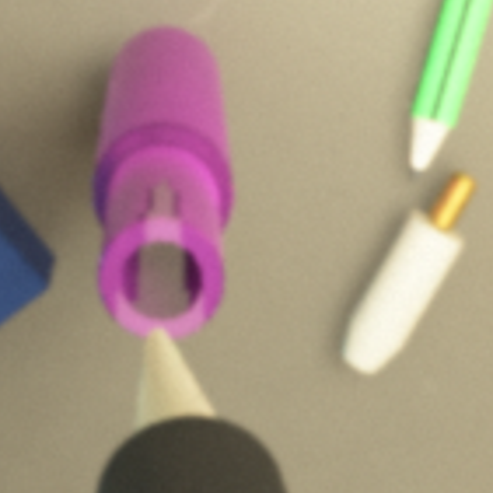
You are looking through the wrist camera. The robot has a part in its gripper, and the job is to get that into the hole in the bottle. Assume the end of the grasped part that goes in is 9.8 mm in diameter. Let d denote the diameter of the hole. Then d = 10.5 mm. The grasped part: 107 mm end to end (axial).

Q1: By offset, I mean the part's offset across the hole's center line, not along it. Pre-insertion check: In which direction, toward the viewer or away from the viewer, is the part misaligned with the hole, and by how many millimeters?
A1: Toward the viewer, 11.1 mm
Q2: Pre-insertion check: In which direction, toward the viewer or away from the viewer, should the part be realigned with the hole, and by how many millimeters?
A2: Away from the viewer, 11.1 mm
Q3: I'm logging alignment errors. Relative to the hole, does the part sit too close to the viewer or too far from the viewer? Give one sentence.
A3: It sits too close to the viewer.
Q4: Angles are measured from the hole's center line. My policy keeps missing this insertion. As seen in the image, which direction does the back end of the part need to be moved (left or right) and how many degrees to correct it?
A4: Left, 4 degrees
